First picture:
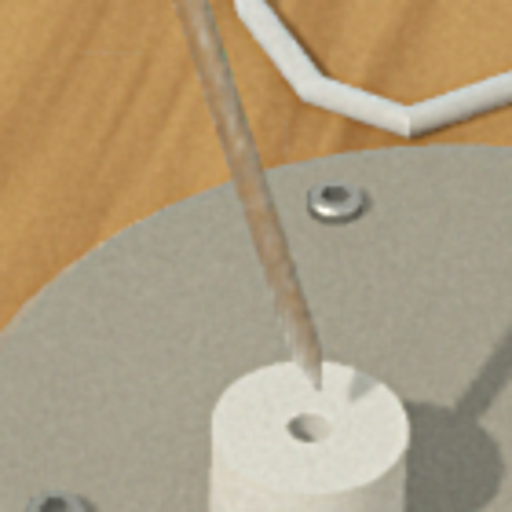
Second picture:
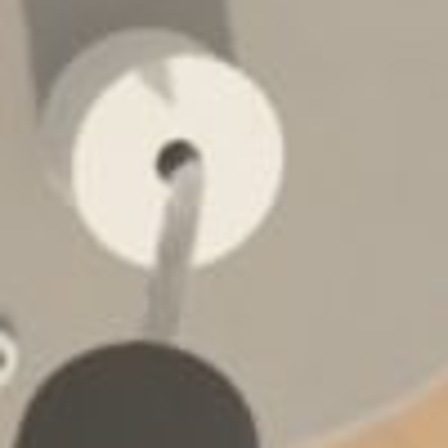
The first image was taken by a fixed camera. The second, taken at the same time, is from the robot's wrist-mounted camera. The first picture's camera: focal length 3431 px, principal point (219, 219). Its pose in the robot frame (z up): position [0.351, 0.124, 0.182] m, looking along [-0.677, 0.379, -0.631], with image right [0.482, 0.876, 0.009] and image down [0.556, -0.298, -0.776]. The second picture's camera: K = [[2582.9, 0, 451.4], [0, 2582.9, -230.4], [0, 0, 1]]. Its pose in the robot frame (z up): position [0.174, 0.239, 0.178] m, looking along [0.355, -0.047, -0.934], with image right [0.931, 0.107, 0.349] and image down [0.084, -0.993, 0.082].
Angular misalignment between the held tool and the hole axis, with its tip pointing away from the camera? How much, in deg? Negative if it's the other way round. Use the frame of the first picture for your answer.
-10
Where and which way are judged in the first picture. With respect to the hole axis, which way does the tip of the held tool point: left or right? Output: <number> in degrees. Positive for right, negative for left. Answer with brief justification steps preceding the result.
Tip at (319, 390)
20 mm back along its center line: (229, 118)
If it were straight, that would be at (328, 140)
The difference has a component of 100.0 px left
At about 16.69 px/mm, that's 100.0 / 16.69 = 6.0 mm
Its back end leans asin(6.0 / 20) = 17° that way, so its tip points right
Answer: 17
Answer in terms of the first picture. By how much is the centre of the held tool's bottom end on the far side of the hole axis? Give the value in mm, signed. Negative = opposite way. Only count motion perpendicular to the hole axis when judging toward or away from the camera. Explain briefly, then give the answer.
The first picture: tip at (319, 390), hole at (309, 426)
The second picture: tip at (191, 163), hole at (179, 162)
Let g be the gap along the axis, d the offset away from the first picture's camera, and s the offset to the right in the first picture
s ≈ 0.5 mm
In the first picture it looks 2.2 mm out along the axis: 0.74 g + 0.68 d = 2.2
In the second picture it looks 0.5 mm out along the axis: 0.34 g - 0.94 d - 0.1 s = 0.5
Solving: g = 2.6 mm, d = 0.4 mm
Answer: 0.4
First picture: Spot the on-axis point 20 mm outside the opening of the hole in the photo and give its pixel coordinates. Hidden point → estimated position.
(318, 179)
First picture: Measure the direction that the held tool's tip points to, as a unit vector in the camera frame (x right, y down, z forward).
[0.28, 0.84, 0.45]
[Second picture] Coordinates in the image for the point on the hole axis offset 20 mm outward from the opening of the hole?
(277, 251)
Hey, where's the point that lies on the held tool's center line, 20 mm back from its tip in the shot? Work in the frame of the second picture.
(164, 311)
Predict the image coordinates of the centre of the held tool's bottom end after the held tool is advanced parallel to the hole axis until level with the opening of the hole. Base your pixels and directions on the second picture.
(179, 152)
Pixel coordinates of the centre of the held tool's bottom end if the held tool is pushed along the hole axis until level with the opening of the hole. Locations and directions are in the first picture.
(317, 422)
